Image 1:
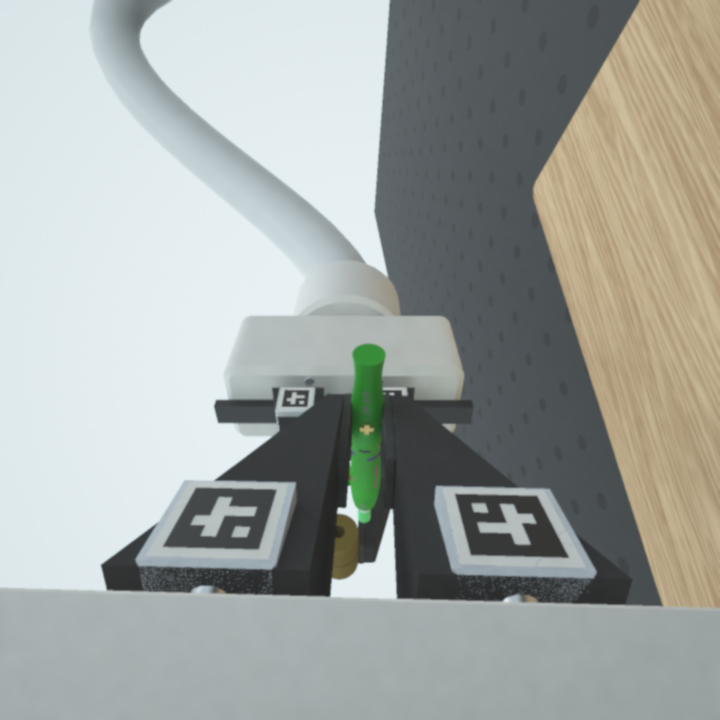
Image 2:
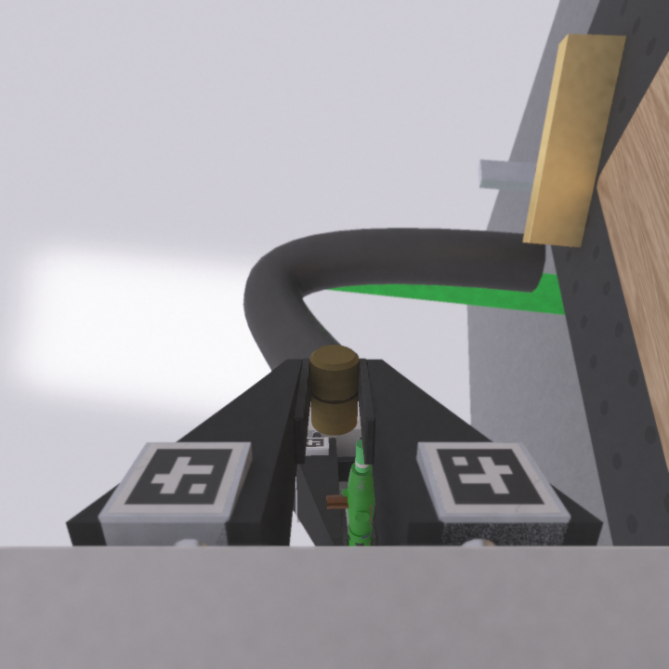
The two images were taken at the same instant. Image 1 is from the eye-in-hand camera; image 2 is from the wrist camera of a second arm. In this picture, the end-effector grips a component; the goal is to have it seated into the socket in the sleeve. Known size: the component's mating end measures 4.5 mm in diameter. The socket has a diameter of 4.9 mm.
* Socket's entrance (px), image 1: (338, 531)
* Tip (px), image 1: (363, 517)
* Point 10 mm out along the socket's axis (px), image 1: (337, 516)
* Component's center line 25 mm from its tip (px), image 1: (365, 476)
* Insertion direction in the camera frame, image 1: [0.00, 0.75, 0.66]
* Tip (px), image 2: (362, 443)
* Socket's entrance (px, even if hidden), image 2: (334, 420)
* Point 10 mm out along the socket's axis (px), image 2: (334, 445)
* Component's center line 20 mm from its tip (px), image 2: (361, 488)
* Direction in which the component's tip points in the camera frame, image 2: [-0.01, -0.89, -0.45]
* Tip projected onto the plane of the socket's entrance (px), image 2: (363, 421)
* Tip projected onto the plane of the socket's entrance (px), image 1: (363, 530)
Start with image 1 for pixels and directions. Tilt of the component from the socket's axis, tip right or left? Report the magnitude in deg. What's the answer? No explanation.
0.4° left
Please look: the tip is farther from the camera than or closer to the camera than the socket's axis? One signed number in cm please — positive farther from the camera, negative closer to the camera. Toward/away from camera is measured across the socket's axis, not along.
0.03
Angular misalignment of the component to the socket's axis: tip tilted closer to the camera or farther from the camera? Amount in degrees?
1.0° farther
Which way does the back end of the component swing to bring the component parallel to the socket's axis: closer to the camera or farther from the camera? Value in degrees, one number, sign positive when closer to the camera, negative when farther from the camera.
-1.0
